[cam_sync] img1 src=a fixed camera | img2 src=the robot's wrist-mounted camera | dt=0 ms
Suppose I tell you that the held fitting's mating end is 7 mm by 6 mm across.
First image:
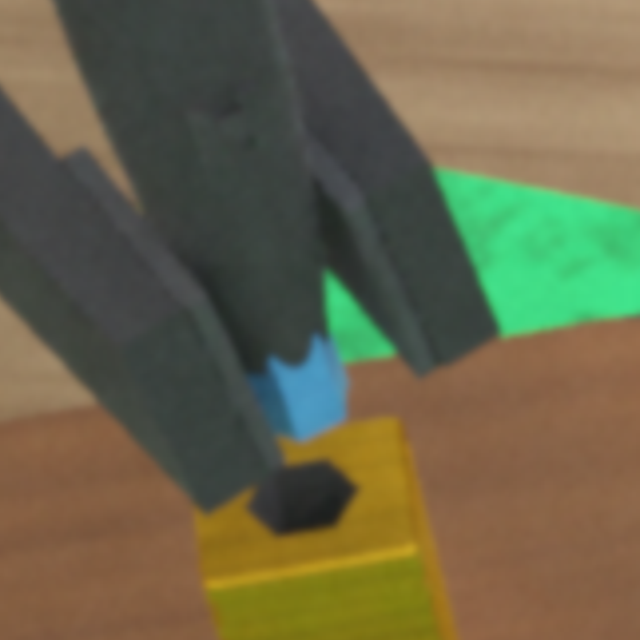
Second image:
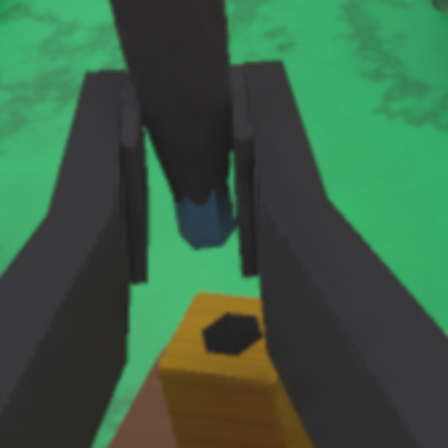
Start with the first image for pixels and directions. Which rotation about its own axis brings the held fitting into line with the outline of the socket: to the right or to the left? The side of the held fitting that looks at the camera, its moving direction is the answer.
Left
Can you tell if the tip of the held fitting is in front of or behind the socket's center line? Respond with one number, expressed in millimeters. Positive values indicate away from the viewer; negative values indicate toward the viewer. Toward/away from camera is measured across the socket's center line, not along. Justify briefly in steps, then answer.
The first image: tip at [303, 407], socket at [302, 497]
The second image: tip at [208, 233], socket at [231, 333]
Let g be the gap along the axis, d the offset away from the first image's camera, and s the offset to the right in the first image
s ≈ 1.6 mm
In the first image it looks 5.9 mm out along the axis: 0.72 g + 0.69 d = 5.9
In the second image it looks 11.6 mm out along the axis: 0.77 g - 0.58 d + 0.25 s = 11.6
Solving: g = 11.8 mm, d = -3.7 mm
Answer: -3.7
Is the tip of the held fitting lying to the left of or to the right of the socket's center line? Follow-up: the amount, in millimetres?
1.6 mm right
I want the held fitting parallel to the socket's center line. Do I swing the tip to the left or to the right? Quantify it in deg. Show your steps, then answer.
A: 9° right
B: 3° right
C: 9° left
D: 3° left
Tip at [303, 407]
30 mm back along its center line: [188, 75]
If it were straight, that would be at [211, 69]
The difference has a component of 24.1 px to the left
At about 16.02 px/mm, that's 24.1 / 16.02 = 1.5 mm
Its top leans asin(1.5 / 30) = 3° that way, so its tip points to the right
Answer: D
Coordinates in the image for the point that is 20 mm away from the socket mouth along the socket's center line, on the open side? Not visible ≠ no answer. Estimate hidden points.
[244, 287]
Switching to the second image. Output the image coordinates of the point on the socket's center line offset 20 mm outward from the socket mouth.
[199, 193]
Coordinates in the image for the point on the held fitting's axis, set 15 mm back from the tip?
[189, 126]
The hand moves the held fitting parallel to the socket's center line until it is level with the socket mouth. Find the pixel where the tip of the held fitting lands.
[226, 312]
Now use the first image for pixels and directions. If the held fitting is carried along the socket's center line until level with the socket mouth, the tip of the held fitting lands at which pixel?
[335, 527]
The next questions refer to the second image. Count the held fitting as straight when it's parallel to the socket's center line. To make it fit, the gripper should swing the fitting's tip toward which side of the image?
Right
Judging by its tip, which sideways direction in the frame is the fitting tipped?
Left
